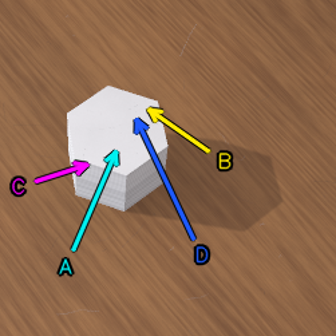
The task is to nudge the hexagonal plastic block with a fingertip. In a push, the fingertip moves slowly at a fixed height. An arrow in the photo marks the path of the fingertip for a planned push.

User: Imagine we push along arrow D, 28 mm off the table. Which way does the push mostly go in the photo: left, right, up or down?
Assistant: up

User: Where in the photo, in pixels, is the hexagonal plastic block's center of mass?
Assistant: (116, 148)

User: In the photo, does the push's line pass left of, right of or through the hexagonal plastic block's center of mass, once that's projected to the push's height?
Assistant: Right of it

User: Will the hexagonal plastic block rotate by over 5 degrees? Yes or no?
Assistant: Yes
